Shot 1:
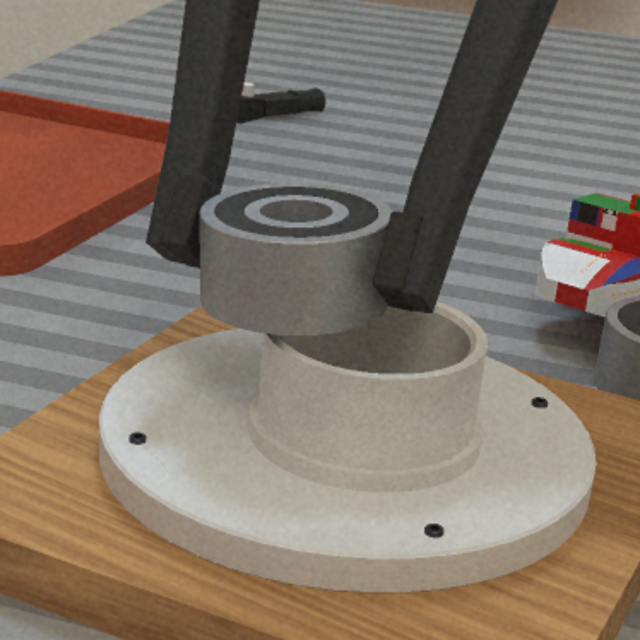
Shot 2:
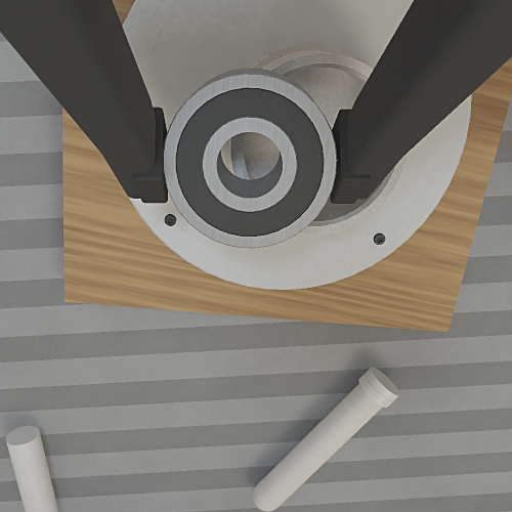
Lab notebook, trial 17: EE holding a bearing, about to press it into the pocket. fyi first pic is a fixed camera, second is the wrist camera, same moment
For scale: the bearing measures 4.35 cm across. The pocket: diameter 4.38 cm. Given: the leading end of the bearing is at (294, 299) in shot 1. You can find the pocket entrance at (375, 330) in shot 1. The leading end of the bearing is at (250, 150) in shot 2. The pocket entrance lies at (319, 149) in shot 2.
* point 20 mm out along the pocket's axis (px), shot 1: (384, 247)
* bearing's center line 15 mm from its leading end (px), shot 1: (295, 237)
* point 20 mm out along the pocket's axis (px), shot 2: (331, 163)
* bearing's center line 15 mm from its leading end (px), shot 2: (249, 160)
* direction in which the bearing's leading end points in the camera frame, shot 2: [0.02, -0.40, 0.91]
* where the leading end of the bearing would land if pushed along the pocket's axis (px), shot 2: (249, 148)
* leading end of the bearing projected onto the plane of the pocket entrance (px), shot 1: (293, 312)
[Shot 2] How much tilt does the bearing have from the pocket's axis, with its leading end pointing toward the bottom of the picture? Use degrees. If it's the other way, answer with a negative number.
0
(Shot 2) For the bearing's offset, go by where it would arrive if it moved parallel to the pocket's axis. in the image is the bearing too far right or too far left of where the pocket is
too far left
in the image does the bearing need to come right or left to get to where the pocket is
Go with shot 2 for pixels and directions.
right
